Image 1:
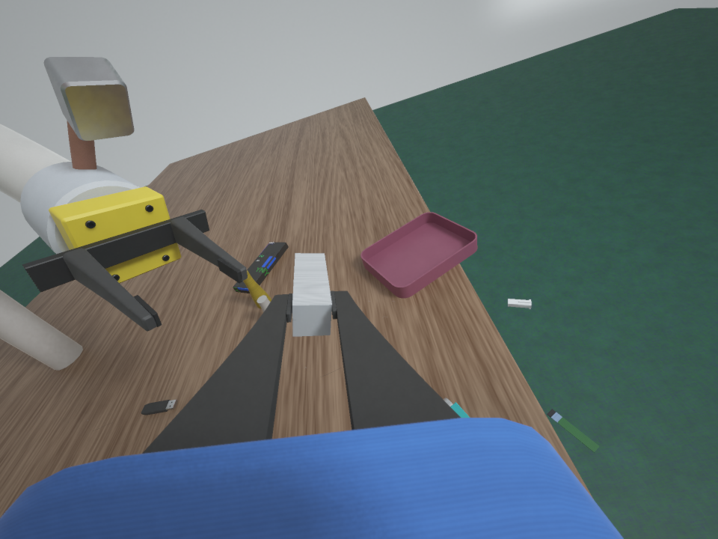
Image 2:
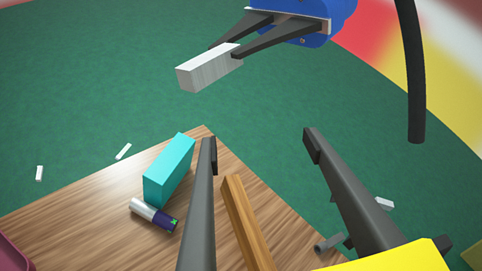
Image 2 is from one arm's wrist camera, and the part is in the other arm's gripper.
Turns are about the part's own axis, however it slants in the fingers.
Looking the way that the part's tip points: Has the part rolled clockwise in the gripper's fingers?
Yes

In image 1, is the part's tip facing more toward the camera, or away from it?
Away
